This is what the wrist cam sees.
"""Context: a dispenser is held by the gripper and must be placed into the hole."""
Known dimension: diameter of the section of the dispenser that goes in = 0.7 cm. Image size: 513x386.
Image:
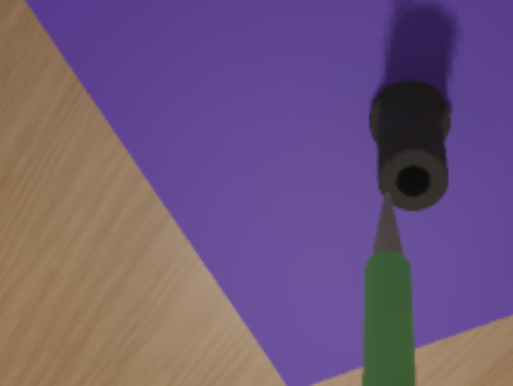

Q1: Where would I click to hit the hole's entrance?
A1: (413,181)
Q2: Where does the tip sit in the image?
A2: (387,194)
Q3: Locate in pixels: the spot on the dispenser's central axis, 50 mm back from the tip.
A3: (388,343)
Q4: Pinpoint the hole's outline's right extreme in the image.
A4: (430,180)
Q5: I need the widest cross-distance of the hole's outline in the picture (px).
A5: 35 px
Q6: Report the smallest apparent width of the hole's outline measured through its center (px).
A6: 30 px
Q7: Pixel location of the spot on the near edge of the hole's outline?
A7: (413,165)
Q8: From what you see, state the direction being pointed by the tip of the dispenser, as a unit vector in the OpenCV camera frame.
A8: [-0.01, -0.62, 0.79]
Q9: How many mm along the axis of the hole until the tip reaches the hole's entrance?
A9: 6.8 mm
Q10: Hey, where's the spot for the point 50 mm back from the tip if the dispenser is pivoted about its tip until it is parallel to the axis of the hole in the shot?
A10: (389,343)
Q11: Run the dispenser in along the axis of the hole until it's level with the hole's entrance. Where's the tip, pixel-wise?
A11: (387,179)
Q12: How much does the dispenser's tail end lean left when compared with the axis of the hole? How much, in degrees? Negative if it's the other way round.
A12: 0.2
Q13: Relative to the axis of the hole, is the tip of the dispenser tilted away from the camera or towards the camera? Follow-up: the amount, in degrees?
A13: 0.0°
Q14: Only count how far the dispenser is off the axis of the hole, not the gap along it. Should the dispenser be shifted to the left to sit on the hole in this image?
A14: No
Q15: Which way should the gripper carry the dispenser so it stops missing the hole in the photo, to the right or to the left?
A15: It should carry it to the right.
